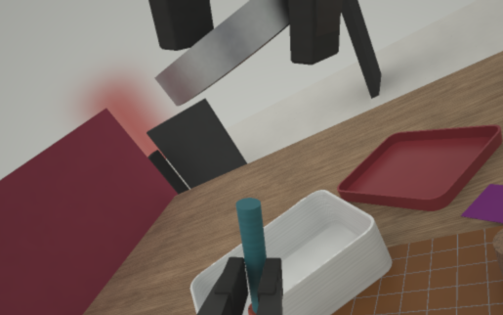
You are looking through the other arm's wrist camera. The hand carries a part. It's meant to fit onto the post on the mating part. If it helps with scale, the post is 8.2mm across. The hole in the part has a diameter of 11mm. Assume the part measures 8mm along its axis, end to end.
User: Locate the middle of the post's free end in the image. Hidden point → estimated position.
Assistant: [248, 203]

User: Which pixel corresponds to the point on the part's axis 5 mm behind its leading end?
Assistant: [230, 33]

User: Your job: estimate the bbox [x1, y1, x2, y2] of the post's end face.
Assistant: [235, 197, 260, 209]

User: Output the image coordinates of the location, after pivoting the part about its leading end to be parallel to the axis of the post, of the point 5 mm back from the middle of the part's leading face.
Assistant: [239, 30]

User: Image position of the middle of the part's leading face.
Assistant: [242, 54]

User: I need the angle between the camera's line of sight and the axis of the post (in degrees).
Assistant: 62°

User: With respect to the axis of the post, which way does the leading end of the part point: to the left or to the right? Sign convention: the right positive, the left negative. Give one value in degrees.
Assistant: 30

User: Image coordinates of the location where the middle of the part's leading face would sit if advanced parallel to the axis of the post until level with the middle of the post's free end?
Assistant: [258, 196]

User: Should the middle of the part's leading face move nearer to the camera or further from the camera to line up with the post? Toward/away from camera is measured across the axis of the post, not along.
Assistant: Nearer

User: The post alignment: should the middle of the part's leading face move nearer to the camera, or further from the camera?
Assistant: Nearer
